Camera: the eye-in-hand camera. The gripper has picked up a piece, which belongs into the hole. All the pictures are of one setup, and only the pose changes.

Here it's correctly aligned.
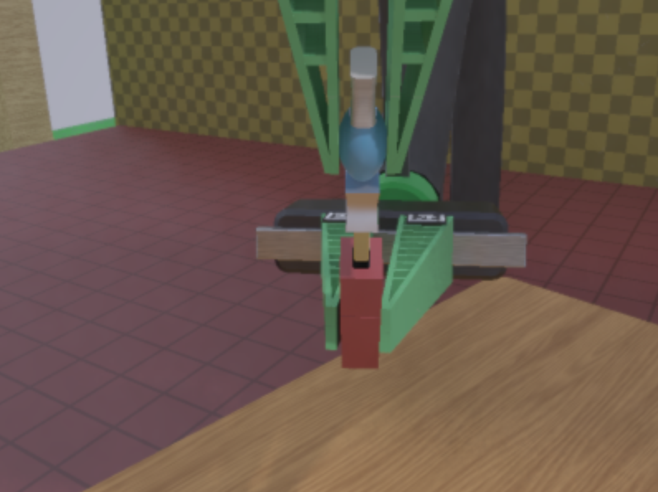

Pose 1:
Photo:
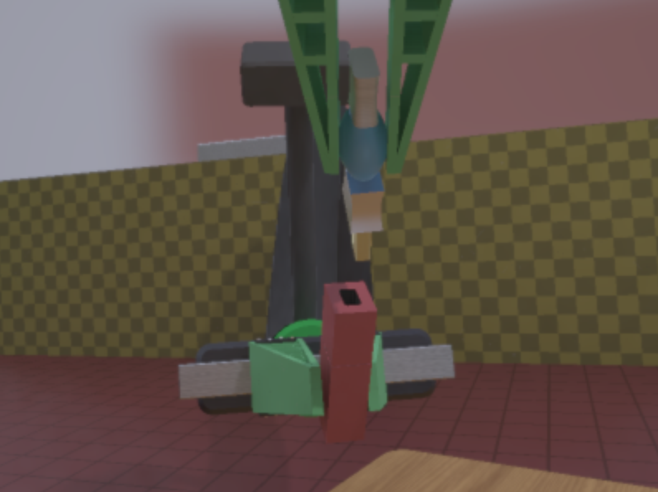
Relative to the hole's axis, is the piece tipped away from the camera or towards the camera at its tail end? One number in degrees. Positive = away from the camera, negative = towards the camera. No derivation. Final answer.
-21
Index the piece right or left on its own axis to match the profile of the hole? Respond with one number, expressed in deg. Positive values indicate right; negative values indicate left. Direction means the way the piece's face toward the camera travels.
5
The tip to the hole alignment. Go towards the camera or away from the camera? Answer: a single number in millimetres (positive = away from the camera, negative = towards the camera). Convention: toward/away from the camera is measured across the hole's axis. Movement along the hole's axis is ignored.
-3
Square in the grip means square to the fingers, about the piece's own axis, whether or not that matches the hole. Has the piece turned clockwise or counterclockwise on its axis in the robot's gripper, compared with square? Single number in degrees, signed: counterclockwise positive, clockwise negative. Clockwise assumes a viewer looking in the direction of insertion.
8
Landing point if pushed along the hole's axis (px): [357, 290]
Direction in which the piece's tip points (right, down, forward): [0.05, 0.70, 0.71]

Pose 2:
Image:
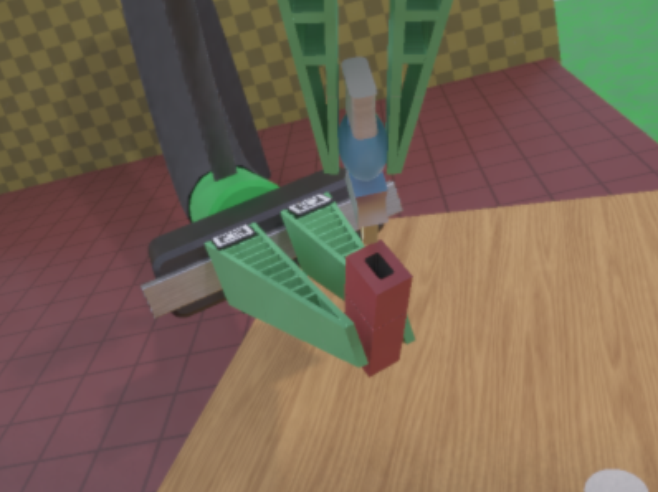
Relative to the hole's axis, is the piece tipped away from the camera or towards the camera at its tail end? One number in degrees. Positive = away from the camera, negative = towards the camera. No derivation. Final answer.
-8
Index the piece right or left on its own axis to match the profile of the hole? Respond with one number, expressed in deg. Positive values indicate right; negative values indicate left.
21
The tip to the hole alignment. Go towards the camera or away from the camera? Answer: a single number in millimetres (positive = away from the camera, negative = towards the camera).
-10
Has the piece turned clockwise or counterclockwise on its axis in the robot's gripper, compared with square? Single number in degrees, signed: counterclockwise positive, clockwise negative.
12
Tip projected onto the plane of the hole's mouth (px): [368, 235]
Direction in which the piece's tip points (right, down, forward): [0.10, 0.56, 0.82]

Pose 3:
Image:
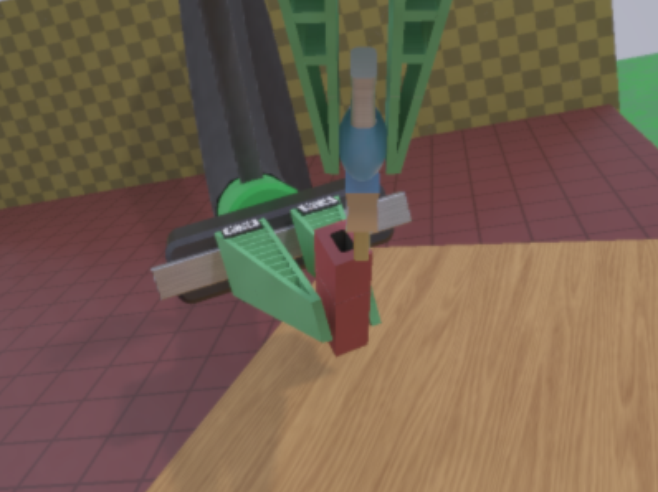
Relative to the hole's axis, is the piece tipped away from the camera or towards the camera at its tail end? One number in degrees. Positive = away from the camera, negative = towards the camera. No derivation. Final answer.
-1
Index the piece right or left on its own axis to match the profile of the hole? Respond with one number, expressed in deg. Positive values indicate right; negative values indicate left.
26
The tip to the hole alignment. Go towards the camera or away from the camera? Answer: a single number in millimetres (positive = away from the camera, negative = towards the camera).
6
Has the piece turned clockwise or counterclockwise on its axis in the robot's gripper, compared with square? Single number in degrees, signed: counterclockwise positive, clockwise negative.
0
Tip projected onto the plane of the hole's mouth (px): [360, 258]
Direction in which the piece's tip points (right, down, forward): [0.05, 0.70, 0.71]

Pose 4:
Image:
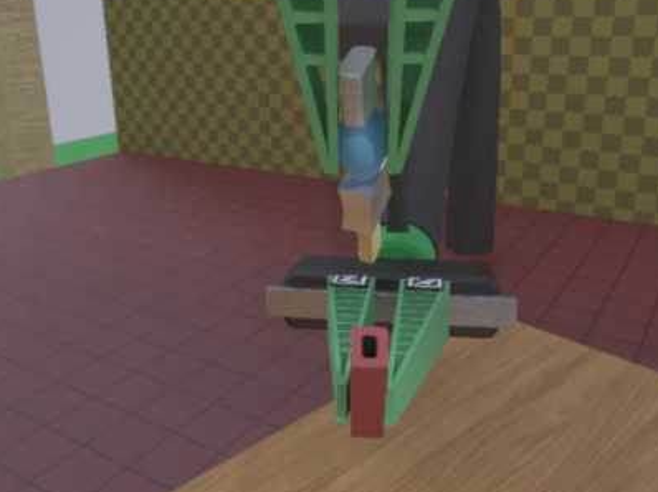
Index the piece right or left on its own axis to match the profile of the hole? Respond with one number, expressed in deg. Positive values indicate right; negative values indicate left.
19
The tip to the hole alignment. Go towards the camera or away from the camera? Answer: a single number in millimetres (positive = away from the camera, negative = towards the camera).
-1
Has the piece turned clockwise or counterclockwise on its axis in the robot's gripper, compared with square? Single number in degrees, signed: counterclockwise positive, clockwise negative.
-19
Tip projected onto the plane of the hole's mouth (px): [366, 342]
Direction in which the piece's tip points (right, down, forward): [0.11, 0.71, 0.69]
